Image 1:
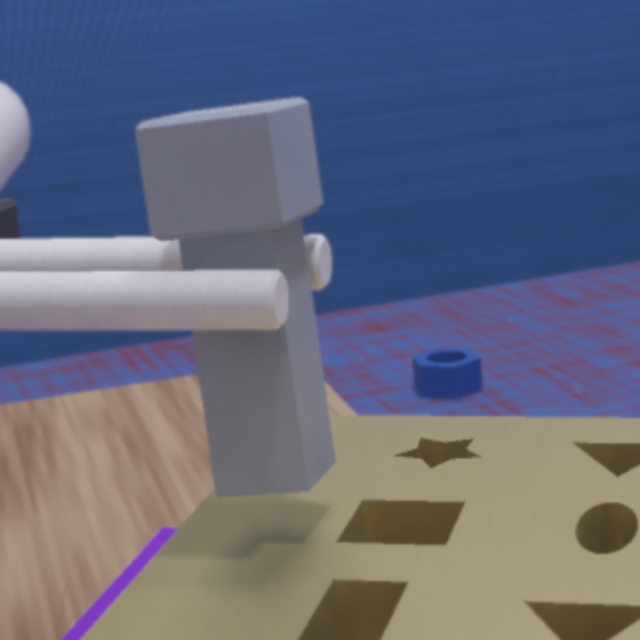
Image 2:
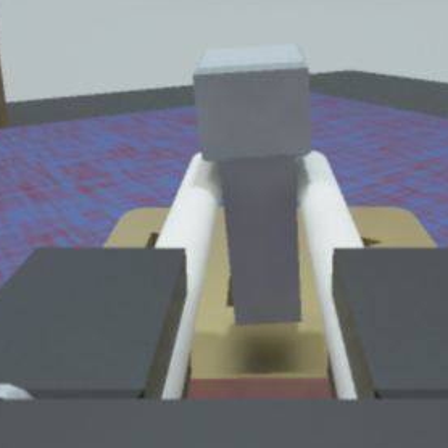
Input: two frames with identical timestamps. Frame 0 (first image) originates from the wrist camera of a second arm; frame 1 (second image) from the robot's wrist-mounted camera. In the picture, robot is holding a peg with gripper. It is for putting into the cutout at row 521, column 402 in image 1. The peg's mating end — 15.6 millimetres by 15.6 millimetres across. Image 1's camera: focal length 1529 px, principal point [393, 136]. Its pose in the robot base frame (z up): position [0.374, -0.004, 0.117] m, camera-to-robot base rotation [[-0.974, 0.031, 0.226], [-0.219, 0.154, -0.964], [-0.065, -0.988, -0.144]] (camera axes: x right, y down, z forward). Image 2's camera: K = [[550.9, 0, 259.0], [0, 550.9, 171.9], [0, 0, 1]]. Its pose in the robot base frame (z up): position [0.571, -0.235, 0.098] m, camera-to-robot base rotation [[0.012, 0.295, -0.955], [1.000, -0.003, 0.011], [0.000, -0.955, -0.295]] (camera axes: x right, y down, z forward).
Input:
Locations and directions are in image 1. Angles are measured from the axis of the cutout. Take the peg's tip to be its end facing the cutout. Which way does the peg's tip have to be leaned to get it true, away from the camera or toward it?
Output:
Away

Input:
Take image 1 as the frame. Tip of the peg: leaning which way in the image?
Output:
Right

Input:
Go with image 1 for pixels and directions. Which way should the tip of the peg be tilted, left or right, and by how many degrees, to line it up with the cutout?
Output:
Left, 3.8 degrees

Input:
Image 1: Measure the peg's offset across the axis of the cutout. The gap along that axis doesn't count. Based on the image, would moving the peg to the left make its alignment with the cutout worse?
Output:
Yes

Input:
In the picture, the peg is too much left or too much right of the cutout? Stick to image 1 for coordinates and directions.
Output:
Too much left

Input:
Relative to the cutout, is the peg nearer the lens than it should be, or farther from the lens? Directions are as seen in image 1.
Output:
Farther

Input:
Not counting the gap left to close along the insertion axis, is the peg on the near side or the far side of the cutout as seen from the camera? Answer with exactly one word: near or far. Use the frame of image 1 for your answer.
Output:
far

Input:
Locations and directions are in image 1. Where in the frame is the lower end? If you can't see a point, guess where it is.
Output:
[277, 479]

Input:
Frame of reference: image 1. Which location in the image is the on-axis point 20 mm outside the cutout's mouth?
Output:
[394, 403]

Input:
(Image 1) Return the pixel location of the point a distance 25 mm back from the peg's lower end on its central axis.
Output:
[255, 329]

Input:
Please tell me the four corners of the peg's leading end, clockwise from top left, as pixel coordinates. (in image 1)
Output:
[216, 497], [248, 468], [335, 462], [308, 491]

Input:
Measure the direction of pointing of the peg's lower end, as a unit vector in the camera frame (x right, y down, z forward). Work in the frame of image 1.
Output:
[0.14, 0.99, 0.06]

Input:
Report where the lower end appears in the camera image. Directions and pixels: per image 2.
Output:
[267, 303]

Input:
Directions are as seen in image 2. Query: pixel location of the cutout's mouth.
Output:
[258, 290]

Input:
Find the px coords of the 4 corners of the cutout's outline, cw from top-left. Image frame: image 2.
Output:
[228, 276], [288, 275], [292, 307], [226, 307]

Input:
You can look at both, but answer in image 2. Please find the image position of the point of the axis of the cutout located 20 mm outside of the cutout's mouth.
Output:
[258, 225]

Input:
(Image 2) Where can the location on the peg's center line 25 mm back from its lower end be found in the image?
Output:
[261, 213]

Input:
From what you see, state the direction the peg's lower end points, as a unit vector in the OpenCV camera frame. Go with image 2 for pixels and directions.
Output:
[0.06, 0.92, 0.38]

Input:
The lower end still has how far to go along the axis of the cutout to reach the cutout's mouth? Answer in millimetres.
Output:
8 mm

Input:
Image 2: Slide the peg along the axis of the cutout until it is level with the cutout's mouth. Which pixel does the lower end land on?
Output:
[267, 330]

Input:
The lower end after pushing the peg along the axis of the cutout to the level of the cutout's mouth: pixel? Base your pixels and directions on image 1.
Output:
[280, 523]
